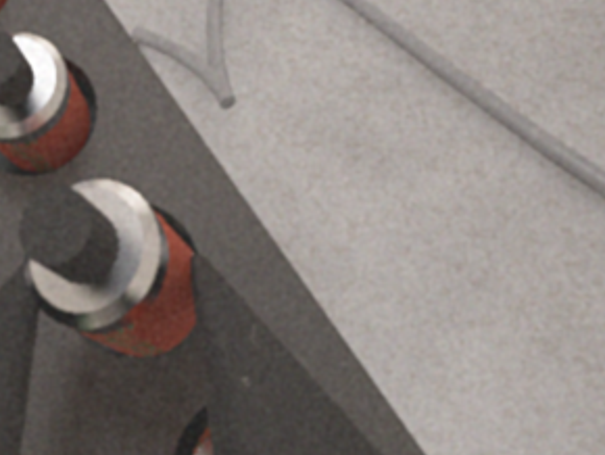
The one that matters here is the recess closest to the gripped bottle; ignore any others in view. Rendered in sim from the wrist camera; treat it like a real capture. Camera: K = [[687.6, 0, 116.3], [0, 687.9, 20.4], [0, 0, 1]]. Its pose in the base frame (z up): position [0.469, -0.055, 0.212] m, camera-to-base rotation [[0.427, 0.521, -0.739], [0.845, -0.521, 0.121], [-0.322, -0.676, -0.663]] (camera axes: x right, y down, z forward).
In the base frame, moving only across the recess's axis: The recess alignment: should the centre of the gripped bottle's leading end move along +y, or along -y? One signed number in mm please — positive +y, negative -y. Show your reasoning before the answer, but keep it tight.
Move right ≈ -5.1 mm, along [0.48, 0.85, -0.19]
Move down in the image ≈ -4.2 mm, along [0.79, -0.52, -0.32]
y: -5.1 × 0.85 + -4.2 × -0.52 = -2.2 mm
So: -2.2
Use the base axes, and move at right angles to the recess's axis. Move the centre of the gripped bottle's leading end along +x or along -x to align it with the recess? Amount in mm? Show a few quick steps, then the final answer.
Move right ≈ -5.1 mm, along [0.48, 0.85, -0.19]
Move down in the image ≈ -4.2 mm, along [0.79, -0.52, -0.32]
x: -5.1 × 0.48 + -4.2 × 0.79 = -5.8 mm
So: 5.8 mm -x
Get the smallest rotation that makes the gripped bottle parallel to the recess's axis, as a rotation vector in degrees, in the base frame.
[-6, 12, 2]
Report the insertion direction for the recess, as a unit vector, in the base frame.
[-0.37, 0.00, -0.93]
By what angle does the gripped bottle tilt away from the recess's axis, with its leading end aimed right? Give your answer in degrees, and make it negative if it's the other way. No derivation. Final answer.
11
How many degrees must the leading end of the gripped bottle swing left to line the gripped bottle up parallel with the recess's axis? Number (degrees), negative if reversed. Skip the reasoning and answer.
11
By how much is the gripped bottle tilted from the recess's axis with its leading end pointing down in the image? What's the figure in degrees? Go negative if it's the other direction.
7
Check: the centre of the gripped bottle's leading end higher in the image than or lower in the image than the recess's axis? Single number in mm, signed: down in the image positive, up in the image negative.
4.2
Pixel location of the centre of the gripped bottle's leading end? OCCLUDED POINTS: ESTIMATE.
(152, 295)
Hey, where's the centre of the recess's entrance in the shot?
(129, 275)
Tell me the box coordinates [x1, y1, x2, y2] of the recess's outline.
[58, 201, 202, 356]
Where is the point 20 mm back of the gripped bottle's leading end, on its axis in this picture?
(119, 271)
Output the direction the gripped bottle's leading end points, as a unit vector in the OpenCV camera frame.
[0.33, 0.53, 0.78]
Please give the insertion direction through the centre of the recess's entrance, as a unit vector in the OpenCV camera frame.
[0.14, 0.43, 0.89]
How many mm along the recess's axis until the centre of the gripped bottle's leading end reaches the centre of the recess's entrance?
Unclear when looking along the axis: probably 0 to 8 mm. A side view would help.
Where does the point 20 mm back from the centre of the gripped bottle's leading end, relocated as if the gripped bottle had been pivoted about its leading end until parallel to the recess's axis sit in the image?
(141, 286)
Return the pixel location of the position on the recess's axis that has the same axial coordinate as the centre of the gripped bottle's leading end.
(127, 273)
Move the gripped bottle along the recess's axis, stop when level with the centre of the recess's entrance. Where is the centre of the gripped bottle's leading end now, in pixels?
(154, 297)
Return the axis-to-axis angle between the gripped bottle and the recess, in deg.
14
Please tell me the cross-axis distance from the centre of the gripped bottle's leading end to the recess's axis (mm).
6.6
